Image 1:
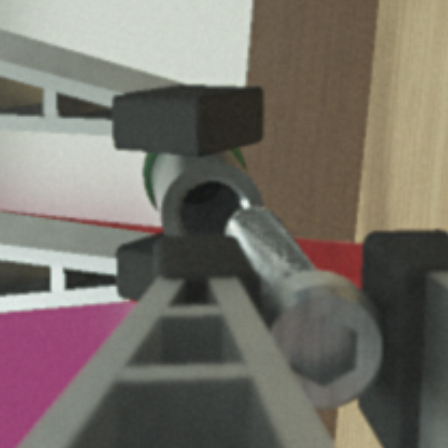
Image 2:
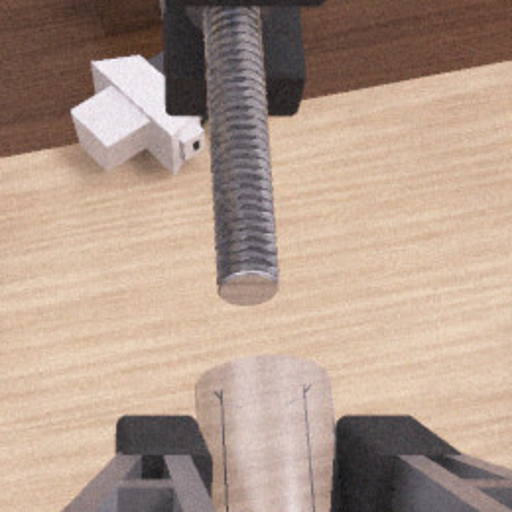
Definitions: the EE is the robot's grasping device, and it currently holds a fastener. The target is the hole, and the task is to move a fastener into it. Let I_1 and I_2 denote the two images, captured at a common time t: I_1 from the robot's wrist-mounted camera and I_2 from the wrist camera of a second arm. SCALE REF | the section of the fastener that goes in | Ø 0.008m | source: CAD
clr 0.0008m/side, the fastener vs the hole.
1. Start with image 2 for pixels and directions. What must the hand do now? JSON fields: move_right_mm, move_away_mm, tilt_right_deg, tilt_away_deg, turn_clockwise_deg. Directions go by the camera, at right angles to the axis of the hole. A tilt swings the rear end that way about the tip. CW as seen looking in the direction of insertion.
{"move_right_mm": 0.9, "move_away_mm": -4.3, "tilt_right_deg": 0, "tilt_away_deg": 0, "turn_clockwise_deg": 0}
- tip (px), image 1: (253, 233)
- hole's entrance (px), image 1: (212, 213)
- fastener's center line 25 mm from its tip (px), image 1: (280, 277)
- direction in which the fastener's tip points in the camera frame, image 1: [-0.01, -0.27, 0.96]
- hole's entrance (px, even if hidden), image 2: (262, 386)
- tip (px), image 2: (248, 291)
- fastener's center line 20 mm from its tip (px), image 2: (240, 159)
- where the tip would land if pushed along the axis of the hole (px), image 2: (255, 403)
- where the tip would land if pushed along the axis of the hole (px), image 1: (241, 211)
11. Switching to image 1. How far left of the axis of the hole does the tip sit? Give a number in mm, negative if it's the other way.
-4.3
